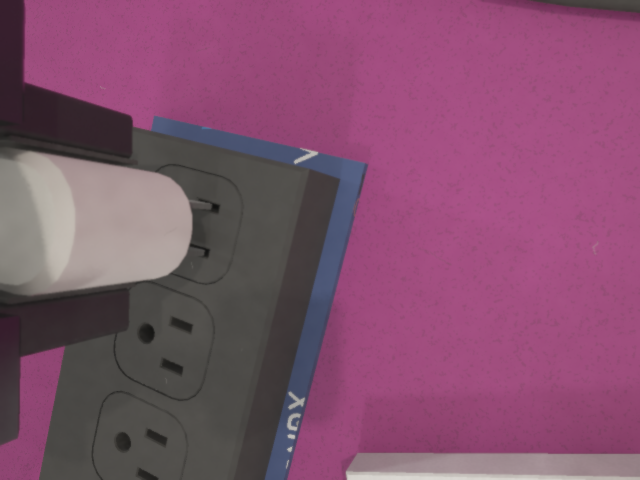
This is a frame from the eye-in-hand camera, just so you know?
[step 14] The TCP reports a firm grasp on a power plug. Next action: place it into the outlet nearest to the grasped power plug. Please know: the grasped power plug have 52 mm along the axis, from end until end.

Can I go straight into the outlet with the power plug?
No. Roll the power plug 4 degrees clockwise, as seen from its back end. Then guide it straight in.

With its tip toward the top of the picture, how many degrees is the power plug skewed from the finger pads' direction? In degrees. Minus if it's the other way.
0

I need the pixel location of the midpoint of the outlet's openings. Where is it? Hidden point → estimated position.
[187, 223]

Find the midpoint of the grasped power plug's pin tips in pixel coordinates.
[183, 224]

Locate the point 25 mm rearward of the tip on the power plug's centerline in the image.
[116, 222]

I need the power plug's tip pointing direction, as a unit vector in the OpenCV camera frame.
[0.35, -0.02, 0.94]

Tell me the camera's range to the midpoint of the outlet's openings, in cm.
14.0 cm

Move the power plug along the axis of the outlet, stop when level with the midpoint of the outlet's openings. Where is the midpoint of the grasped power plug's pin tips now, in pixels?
[187, 224]

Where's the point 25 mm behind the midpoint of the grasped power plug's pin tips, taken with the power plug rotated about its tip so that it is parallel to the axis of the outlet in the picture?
[116, 222]

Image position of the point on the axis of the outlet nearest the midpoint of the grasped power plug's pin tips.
[183, 223]

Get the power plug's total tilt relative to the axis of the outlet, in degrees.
0
